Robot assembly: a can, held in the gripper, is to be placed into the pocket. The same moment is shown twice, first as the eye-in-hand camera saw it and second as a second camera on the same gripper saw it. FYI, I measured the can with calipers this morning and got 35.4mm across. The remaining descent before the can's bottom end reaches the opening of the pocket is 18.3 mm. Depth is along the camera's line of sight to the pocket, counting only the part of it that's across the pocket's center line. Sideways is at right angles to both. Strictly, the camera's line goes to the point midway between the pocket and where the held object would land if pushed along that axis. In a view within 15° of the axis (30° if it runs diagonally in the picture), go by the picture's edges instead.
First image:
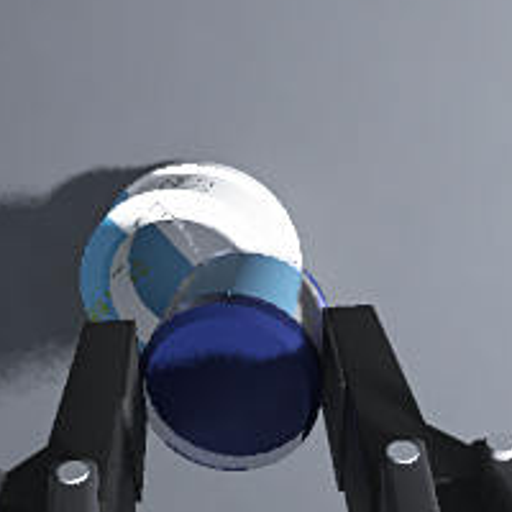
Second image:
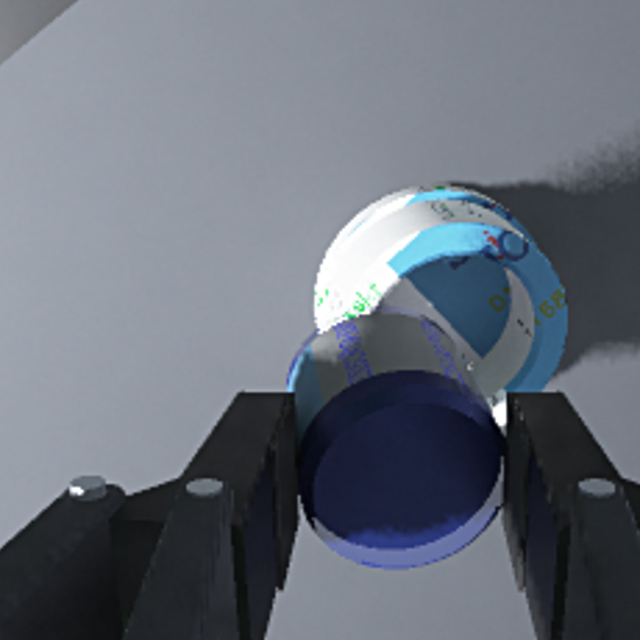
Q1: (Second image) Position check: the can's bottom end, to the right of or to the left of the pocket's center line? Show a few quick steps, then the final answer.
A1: Leading end at (374, 384), pocket at (457, 337)
Gap along the axis ≈ 18.3 mm
Pushed straight in, it lands at (358, 348)
Its miss has a component of 91.4 px to the left
Scale that way ≈ 4.61 px/mm
Offset = 91.4 / 4.61 = 19.8 mm
So: left
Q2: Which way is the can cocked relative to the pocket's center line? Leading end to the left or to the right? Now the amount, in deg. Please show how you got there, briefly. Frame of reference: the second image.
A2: Leading end at (374, 384)
30 mm back along its center line: (400, 461)
If it were straight, that would be at (408, 460)
The difference has a component of 7.4 px to the left
At about 5.87 px/mm, that's 7.4 / 5.87 = 1.3 mm
Its tail end leans asin(1.3 / 30) = 2° that way, so its leading end points to the right
So: right, 2°
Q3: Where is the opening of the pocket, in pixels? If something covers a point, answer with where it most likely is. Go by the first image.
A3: (177, 291)
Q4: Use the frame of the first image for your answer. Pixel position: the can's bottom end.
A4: (251, 318)
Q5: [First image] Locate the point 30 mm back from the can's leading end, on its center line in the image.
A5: (232, 375)
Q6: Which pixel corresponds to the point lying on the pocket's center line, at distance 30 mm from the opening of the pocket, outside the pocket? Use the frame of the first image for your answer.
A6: (144, 338)
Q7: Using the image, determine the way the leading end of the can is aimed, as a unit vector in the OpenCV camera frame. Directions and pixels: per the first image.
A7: [0.16, -0.36, 0.92]
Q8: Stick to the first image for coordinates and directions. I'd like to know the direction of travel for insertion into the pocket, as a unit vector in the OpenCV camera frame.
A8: [0.21, -0.36, 0.91]
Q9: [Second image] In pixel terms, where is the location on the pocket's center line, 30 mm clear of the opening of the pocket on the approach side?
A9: (499, 397)
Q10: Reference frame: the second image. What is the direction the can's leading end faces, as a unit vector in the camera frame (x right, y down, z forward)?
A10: [-0.17, -0.36, 0.92]
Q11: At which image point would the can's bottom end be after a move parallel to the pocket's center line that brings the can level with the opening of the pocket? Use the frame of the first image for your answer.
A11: (264, 290)
